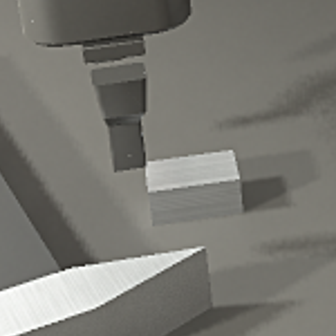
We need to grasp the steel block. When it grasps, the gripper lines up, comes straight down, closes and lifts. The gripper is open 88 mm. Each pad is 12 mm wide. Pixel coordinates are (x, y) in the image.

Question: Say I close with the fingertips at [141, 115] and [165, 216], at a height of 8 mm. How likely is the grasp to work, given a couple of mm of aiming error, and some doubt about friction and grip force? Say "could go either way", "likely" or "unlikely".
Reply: could go either way
